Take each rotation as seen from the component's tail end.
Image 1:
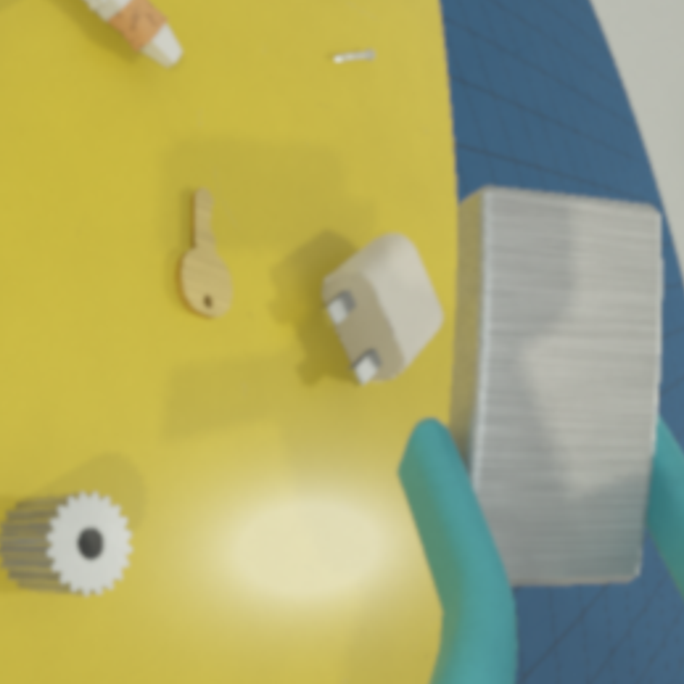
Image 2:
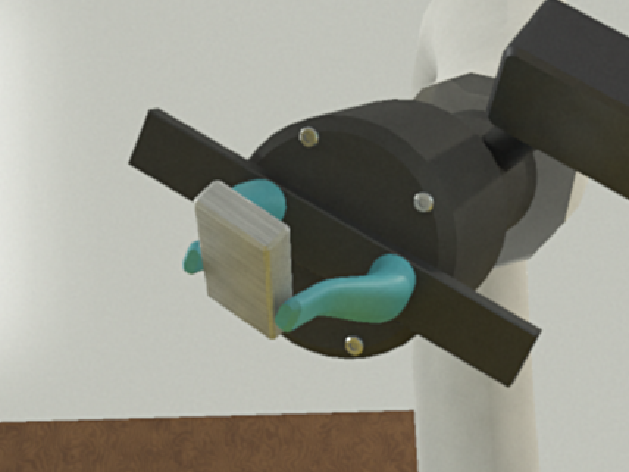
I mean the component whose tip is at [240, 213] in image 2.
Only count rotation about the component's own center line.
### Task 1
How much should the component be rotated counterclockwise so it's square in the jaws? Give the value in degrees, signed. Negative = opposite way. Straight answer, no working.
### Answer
-6
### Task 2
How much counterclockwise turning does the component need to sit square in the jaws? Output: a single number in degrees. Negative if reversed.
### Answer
-6
